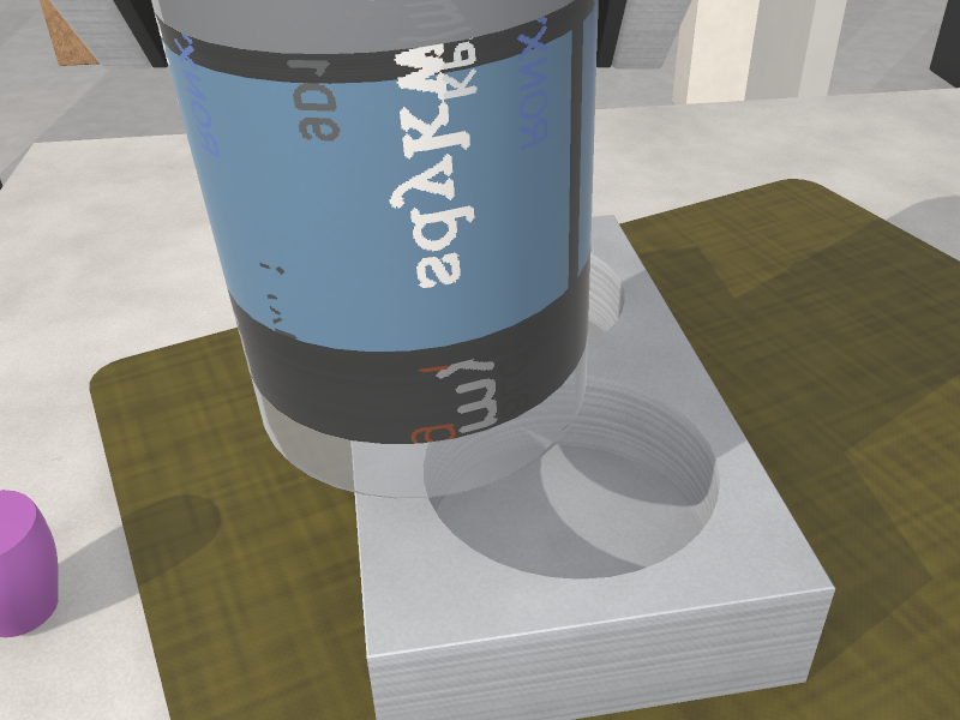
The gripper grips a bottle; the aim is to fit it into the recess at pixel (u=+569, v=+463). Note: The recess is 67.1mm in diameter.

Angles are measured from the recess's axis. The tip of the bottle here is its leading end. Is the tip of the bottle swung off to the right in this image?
Yes.
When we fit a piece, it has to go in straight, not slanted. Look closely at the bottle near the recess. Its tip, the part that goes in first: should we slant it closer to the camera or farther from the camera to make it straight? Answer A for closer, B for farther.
A
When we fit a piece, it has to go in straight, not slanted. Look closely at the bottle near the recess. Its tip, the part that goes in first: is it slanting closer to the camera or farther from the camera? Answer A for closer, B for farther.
B
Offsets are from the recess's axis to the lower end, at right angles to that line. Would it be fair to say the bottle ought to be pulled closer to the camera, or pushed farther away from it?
pushed
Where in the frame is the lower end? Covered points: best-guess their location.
(424, 385)
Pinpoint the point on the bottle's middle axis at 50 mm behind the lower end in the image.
(399, 161)
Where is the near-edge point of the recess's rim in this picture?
(580, 578)
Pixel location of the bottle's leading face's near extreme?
(414, 497)
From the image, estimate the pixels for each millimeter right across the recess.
4.4
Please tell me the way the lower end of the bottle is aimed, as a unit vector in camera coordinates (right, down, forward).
[0.05, 0.78, 0.62]
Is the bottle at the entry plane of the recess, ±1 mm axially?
No
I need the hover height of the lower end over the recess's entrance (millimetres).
29.0 mm
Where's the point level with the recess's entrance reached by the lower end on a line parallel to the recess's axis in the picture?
(431, 488)
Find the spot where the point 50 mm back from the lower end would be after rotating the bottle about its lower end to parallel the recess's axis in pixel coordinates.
(407, 157)
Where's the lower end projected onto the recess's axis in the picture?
(574, 362)
